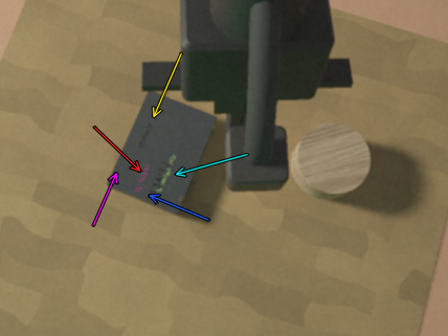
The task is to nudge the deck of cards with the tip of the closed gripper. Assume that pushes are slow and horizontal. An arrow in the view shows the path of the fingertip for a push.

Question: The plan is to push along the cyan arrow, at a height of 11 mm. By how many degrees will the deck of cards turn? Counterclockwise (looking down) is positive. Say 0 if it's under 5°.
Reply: -16

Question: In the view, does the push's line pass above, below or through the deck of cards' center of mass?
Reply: Below it

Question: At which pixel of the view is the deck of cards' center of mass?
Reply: (162, 152)
